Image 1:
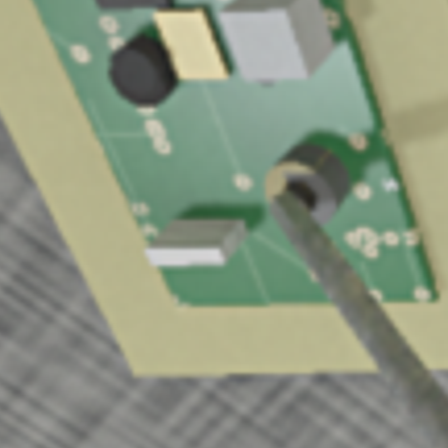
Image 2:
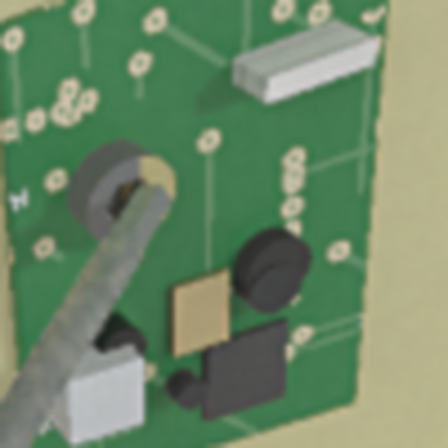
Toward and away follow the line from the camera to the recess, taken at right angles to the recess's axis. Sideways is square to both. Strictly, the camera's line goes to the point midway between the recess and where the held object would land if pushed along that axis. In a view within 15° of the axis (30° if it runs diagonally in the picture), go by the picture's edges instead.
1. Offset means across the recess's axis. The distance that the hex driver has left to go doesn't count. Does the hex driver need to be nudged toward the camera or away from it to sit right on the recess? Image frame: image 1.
Toward it
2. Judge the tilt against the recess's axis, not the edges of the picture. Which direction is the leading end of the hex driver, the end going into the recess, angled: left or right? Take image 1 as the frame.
left
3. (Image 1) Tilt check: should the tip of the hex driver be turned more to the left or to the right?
right
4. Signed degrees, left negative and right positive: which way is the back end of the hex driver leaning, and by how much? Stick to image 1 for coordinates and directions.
+22°
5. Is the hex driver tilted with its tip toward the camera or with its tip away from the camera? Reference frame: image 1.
It's tilted 27° with its tip away from the camera.
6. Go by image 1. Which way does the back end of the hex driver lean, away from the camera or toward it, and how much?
Toward the camera, 27 degrees.
